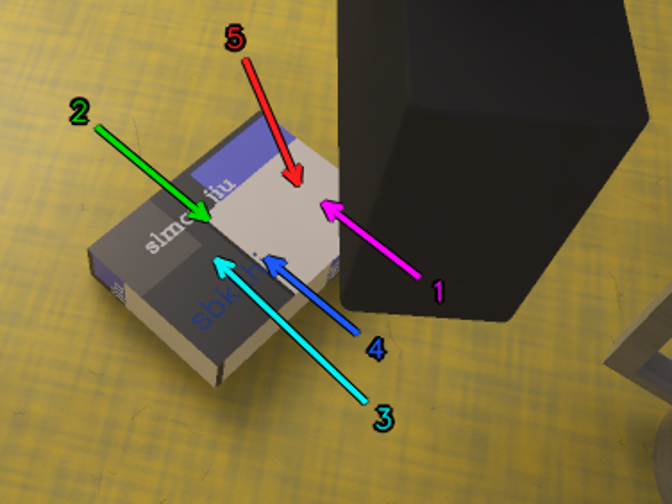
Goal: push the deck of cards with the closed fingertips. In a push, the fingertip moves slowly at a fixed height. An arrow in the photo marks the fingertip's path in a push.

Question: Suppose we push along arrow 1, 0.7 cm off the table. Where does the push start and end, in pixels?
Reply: From [418, 276] to [324, 204]

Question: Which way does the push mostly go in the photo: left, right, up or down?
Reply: left

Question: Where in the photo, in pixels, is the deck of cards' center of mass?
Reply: [238, 241]

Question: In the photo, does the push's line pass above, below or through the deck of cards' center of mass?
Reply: Above it

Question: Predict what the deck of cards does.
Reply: It slides, and turns counterclockwise by about 30° (seen from above).
